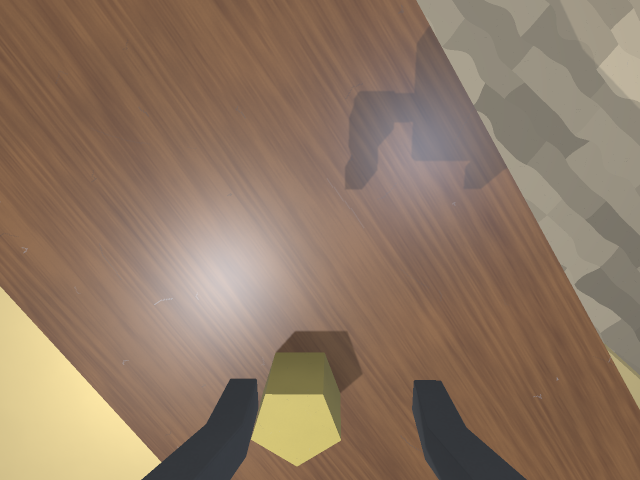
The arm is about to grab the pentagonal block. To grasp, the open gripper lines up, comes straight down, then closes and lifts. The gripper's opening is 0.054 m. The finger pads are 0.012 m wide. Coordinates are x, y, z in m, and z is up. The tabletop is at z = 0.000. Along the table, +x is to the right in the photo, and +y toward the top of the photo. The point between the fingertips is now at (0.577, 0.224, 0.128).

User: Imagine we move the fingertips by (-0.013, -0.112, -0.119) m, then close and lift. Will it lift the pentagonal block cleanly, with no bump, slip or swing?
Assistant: No

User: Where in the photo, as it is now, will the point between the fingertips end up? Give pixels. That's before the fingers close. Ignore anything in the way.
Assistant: (314, 426)
